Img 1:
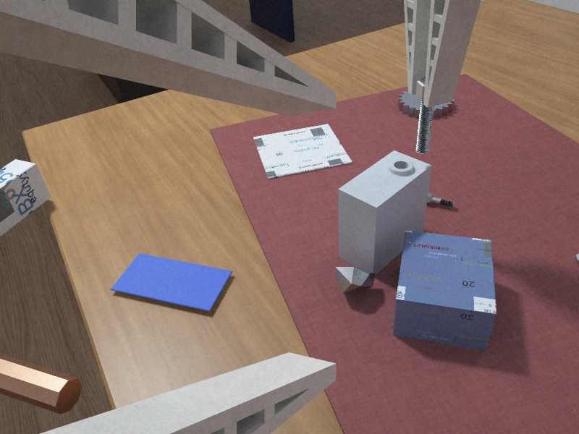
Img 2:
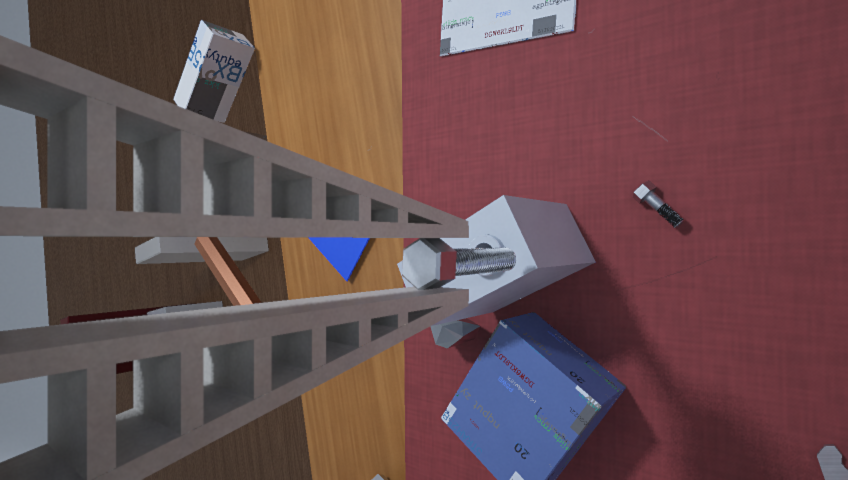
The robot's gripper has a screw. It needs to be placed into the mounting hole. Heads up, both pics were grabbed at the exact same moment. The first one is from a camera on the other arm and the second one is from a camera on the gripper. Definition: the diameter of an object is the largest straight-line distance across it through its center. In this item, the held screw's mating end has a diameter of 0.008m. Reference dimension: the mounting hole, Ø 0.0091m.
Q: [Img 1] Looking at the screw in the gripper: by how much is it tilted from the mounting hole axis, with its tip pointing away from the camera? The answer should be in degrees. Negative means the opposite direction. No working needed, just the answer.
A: 0

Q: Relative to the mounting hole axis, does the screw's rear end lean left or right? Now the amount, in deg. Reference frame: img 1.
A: 0°

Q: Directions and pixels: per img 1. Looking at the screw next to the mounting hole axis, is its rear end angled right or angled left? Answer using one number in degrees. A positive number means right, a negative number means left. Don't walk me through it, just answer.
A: 0

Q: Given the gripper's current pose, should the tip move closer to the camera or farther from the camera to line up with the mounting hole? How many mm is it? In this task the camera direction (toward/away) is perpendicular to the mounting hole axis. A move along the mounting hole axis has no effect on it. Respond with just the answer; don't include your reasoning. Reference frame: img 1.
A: Closer, 6.2 mm

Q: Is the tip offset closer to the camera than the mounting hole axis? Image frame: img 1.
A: No

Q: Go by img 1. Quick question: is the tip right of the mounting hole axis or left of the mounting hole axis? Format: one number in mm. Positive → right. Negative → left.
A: 11.7
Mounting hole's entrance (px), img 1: (401, 165)
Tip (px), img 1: (422, 150)
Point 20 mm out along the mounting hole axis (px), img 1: (403, 137)
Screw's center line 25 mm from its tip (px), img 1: (426, 114)
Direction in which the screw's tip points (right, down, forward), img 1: [0.06, 0.79, 0.62]
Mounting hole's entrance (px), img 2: (483, 255)
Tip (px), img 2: (506, 259)
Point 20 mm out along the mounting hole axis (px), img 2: (451, 256)
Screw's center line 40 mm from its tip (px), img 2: (432, 263)
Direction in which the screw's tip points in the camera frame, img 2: [0.62, 0.00, 0.78]
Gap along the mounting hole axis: 7.5 mm
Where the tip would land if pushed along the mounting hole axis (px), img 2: (516, 258)
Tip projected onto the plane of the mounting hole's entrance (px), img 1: (420, 161)
